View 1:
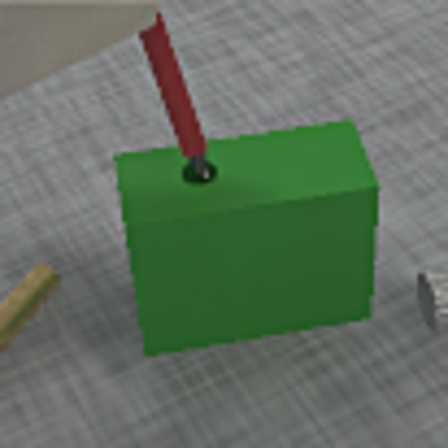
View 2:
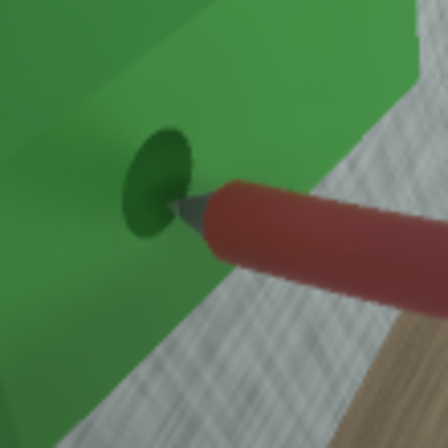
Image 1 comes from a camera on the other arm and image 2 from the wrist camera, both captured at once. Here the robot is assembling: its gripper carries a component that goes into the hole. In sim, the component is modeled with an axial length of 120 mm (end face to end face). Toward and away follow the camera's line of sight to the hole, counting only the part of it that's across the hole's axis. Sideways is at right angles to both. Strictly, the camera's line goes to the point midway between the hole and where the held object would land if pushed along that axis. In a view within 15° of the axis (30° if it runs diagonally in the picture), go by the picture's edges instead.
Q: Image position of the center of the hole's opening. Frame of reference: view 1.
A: [199, 172]
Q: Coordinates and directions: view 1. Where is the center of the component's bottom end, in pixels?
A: [204, 178]
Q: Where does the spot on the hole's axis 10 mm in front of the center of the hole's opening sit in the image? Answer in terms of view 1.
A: [197, 146]
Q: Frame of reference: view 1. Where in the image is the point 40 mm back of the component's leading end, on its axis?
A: [159, 51]
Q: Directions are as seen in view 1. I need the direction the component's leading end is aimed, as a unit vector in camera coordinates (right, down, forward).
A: [0.28, 0.85, 0.44]
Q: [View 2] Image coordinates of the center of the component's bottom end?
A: [172, 205]
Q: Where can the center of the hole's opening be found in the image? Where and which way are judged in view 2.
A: [158, 183]
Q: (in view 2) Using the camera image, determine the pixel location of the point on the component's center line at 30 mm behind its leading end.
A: [414, 264]
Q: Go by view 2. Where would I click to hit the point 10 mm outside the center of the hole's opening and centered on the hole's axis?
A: [253, 220]
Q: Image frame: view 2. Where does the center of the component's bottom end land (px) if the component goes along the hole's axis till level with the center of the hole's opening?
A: [170, 204]
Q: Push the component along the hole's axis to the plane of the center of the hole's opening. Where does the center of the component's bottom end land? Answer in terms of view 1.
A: [205, 179]
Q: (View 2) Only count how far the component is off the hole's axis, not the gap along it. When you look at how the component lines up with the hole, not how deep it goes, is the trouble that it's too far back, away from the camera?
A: Yes
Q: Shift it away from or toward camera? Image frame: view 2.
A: Toward
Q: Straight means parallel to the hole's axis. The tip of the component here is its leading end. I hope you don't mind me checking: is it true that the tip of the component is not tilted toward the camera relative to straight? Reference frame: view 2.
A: Yes
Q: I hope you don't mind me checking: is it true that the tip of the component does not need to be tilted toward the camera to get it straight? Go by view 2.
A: No
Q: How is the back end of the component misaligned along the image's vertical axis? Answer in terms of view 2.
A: Tilted up
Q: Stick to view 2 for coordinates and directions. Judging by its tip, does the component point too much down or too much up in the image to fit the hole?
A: down
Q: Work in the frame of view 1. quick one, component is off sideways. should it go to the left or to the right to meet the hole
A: to the left
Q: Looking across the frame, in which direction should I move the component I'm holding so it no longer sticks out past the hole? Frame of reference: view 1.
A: To the left.
